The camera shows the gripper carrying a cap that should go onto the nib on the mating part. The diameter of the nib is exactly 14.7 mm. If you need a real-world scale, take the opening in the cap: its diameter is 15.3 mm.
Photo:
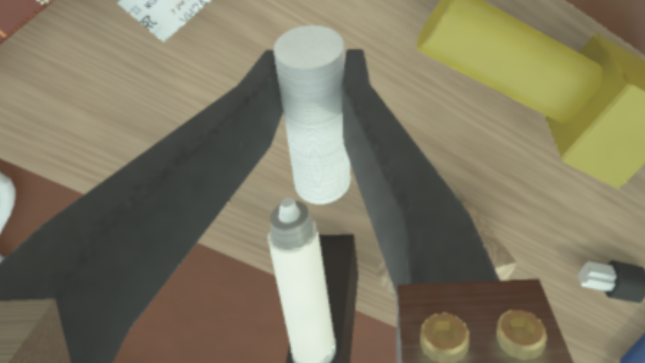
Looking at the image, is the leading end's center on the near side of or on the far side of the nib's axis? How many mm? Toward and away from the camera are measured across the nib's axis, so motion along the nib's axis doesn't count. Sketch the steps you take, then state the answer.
Leading end at [322, 180], nib at [287, 202]
Gap along the axis ≈ 11.5 mm
Pushed straight on, it lands at [326, 206]
Its miss has a component of 12.6 px to the near side
Scale that way ≈ 2.11 px/mm
Offset = 12.6 / 2.11 = 6.0 mm
=> Near side, 6.0 mm
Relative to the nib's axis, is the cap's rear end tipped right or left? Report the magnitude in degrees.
Right, 1 degree
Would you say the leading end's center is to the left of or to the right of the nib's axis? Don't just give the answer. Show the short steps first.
Leading end at [322, 180], nib at [287, 202]
Gap along the axis ≈ 11.5 mm
Pushed straight on, it lands at [326, 206]
Its miss has a component of 38.1 px right
Scale that way ≈ 3.01 px/mm
Offset = 38.1 / 3.01 = 12.7 mm
=> Right
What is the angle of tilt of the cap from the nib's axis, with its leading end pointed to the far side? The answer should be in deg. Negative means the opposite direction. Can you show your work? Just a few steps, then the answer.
Leading end at [322, 180]
50 mm back along its center line: [311, 66]
If it were straight, that would be at [304, 48]
The difference has a component of 16.0 px to the near side
At about 1.74 px/mm, that's 16.0 / 1.74 = 9.2 mm
Its rear end leans asin(9.2 / 50) = 11° that way, so its leading end points to the far side
=> 11
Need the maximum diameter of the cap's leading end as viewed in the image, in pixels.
56 px
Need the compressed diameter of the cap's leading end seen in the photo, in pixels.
45 px
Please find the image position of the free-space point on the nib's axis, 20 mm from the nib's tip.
[279, 157]
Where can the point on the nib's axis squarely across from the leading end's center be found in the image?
[282, 176]
